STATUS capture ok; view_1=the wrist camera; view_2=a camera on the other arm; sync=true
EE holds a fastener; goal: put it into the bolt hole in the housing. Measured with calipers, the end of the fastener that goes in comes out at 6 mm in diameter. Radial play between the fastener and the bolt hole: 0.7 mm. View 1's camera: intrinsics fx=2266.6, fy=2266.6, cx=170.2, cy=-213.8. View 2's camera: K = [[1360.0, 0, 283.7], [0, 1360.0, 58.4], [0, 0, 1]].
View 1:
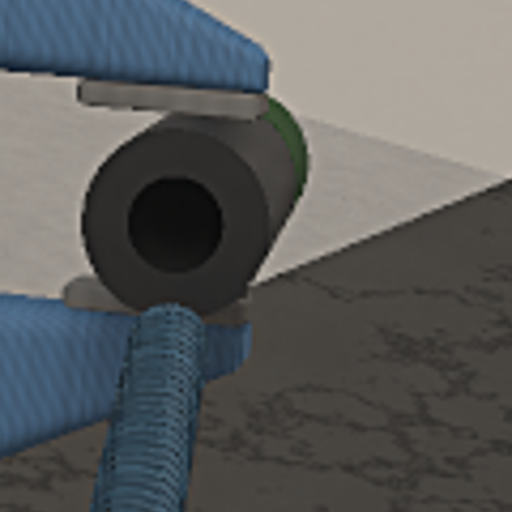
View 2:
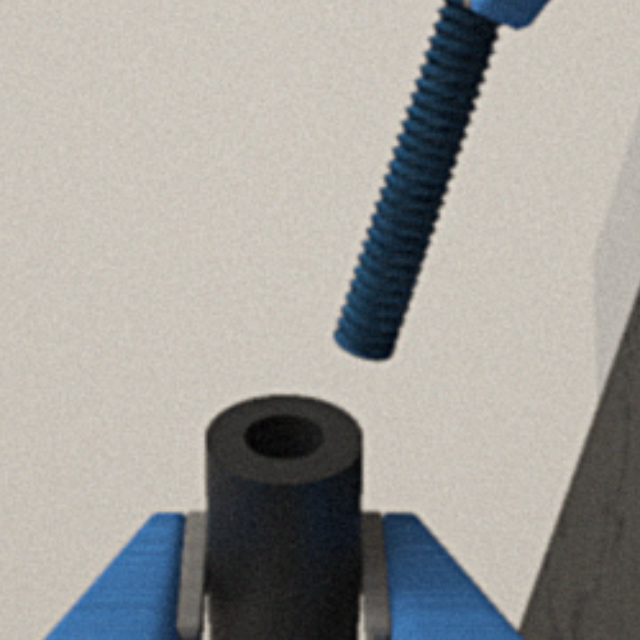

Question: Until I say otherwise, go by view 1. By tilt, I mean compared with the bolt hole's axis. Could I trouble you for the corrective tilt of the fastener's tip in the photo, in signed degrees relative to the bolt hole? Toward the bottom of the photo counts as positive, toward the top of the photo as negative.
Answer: +16°

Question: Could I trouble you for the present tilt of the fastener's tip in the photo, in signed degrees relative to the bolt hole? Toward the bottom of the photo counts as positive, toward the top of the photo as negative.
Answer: -16°

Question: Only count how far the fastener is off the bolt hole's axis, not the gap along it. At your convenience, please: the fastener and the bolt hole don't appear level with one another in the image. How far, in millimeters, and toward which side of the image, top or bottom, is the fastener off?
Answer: Toward the bottom, 7 mm

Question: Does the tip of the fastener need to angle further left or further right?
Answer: Further right
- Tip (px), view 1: x=169, y=339
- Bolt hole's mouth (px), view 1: x=175, y=224
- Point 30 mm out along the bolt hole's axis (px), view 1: x=117, y=287
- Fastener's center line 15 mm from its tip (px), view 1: x=149, y=444
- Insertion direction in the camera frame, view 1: [0.12, 0.06, 0.99]
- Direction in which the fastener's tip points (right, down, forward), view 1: [0.09, -0.22, 0.97]
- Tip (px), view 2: x=362, y=346
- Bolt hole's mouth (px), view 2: x=284, y=436
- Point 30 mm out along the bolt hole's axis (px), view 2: x=283, y=128
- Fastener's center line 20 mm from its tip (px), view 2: x=429, y=143
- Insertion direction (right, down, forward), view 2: [0.00, 0.95, 0.30]
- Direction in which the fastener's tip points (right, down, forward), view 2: [-0.28, 0.93, 0.24]
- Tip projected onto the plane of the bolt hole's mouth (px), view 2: x=360, y=429
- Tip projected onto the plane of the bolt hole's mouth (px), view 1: x=183, y=319

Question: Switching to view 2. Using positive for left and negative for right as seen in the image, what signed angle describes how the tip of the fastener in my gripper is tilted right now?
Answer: 16°

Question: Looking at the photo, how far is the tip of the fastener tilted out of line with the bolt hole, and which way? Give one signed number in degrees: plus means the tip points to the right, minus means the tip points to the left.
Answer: -16°

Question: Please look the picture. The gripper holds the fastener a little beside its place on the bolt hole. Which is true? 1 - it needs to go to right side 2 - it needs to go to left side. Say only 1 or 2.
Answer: 2

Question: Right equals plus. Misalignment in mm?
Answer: 7 mm
